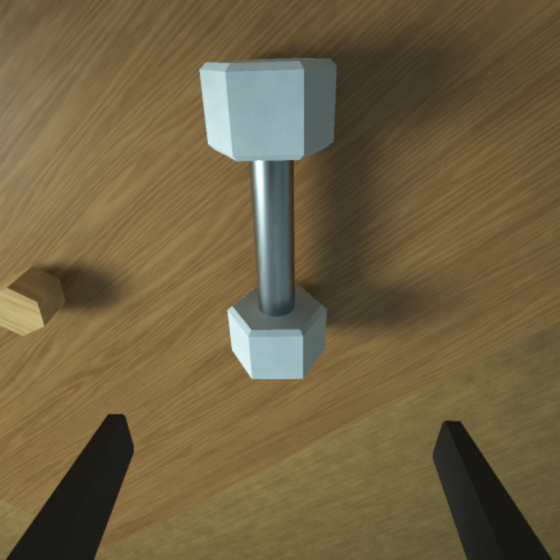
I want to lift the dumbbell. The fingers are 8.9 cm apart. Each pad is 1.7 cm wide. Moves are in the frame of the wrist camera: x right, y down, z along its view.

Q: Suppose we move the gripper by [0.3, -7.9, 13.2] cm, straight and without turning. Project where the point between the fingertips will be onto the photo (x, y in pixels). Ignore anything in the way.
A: [286, 225]

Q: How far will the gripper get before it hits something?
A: All the way

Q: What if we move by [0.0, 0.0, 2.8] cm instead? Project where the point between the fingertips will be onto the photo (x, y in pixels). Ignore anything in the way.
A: [282, 403]

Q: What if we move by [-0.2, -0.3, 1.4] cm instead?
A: [275, 407]

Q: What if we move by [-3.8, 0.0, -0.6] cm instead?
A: [143, 443]

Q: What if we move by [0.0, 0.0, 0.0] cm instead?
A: [282, 434]

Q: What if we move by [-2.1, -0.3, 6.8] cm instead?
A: [235, 370]

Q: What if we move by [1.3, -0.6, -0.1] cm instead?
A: [327, 413]

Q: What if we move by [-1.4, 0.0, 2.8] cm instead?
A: [244, 403]
